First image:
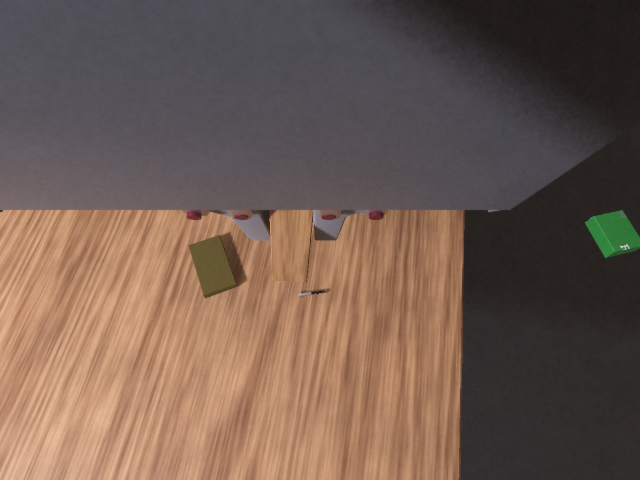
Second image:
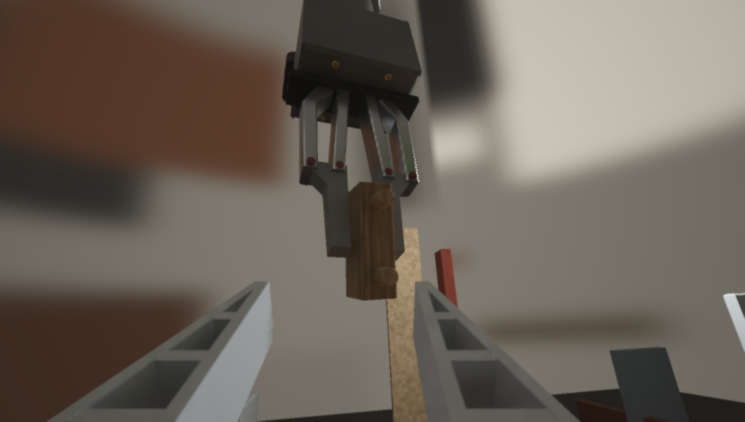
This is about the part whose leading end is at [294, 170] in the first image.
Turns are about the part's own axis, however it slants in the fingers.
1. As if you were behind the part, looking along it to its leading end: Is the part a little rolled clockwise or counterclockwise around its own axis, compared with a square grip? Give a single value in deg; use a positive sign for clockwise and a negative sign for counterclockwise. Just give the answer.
4.2

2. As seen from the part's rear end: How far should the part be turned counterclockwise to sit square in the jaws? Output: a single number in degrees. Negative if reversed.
4.2

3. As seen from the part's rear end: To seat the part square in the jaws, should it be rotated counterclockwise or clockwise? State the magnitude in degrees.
Counterclockwise, 4.2°
